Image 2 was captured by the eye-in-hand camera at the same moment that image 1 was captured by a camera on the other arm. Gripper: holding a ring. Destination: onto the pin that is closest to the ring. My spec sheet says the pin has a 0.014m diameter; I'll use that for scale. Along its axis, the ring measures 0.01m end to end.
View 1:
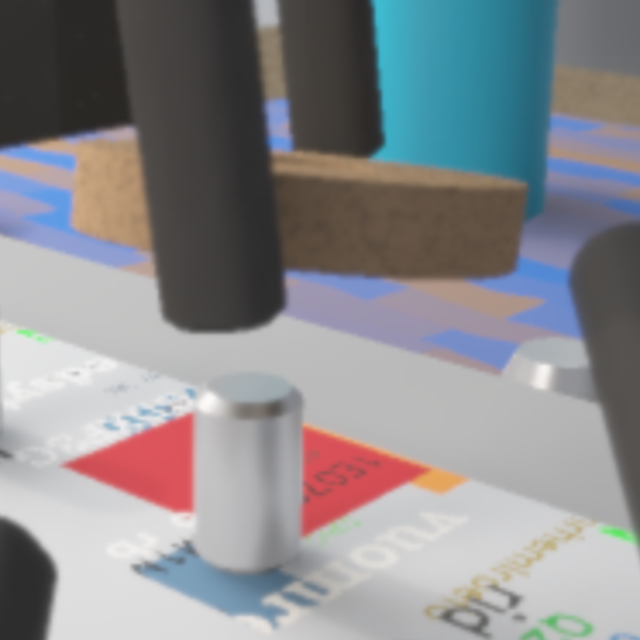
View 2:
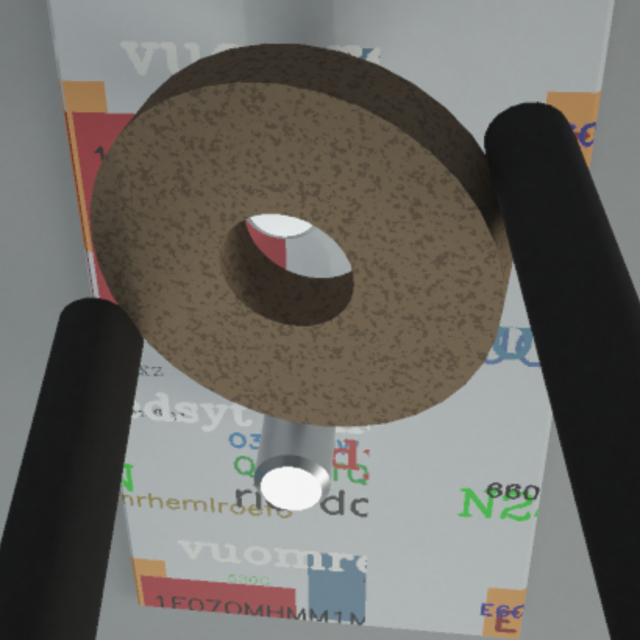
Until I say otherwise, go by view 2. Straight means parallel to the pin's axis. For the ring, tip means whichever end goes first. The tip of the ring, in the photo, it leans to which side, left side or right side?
right

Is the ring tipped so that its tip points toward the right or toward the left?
Its tip points toward the right.

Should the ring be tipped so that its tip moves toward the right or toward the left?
Its tip should move toward the left.

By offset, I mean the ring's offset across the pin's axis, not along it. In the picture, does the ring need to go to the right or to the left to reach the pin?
It needs to go to the left.

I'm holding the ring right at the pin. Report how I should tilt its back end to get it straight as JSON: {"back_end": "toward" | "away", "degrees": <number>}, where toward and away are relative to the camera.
{"back_end": "toward", "degrees": 4}

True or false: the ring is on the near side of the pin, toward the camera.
True
